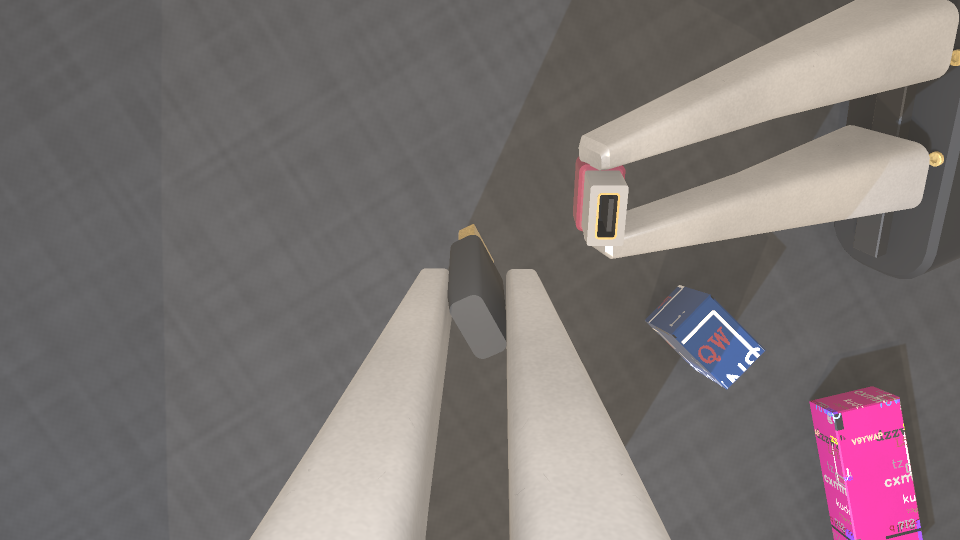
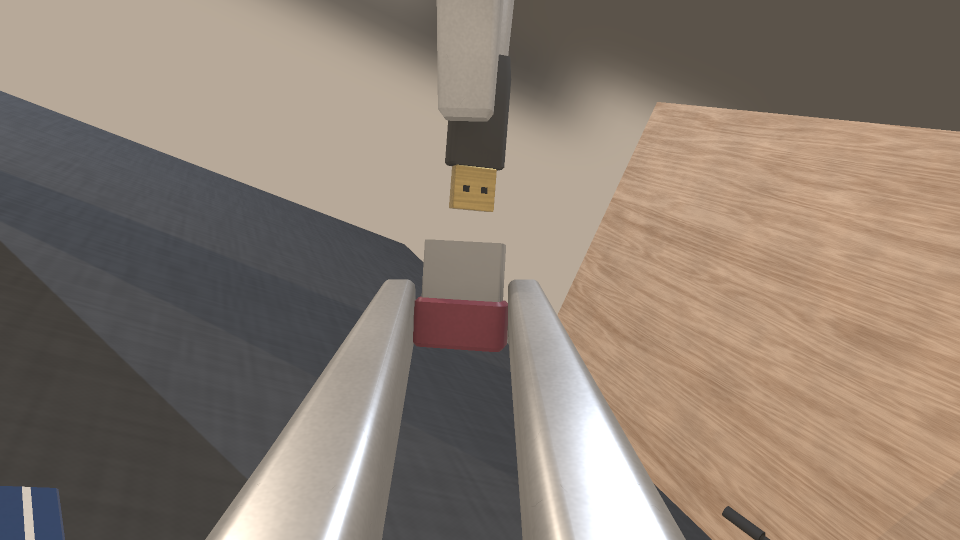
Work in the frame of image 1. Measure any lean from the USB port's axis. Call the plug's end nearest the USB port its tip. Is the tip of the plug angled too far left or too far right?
Too far left
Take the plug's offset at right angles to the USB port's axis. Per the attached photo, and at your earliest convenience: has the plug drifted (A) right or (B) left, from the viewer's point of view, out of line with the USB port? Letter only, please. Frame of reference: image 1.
B
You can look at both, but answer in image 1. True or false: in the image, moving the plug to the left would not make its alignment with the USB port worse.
False
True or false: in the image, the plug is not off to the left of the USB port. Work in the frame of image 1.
False
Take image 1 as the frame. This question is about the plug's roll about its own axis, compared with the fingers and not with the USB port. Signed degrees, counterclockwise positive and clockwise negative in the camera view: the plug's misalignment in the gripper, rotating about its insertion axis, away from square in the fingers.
26.2°
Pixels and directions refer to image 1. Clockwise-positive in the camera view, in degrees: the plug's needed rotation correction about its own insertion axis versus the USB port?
26.2°
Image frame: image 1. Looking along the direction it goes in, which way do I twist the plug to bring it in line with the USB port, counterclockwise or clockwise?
Twist it 26.2° clockwise.
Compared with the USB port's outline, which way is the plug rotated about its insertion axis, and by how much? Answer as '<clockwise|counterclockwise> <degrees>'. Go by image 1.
counterclockwise 26.2
